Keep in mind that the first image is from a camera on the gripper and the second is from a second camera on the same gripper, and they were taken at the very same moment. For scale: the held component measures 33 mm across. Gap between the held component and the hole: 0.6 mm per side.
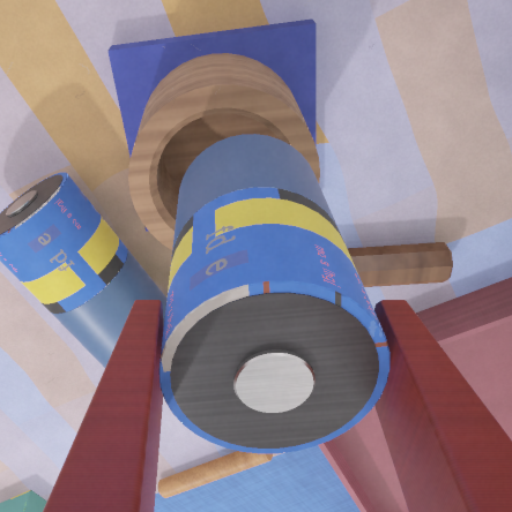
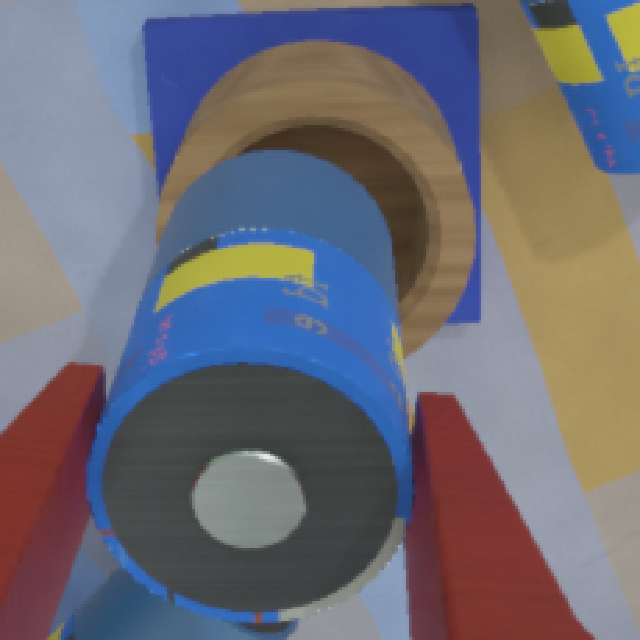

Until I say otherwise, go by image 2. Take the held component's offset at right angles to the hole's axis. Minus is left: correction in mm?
5.4 mm
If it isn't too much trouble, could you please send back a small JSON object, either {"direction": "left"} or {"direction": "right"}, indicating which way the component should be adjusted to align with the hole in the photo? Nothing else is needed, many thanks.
{"direction": "right"}
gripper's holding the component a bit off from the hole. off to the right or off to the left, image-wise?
to the left
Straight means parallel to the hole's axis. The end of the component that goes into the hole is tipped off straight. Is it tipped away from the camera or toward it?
toward
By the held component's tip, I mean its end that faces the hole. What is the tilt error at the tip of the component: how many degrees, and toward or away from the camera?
2° toward the camera
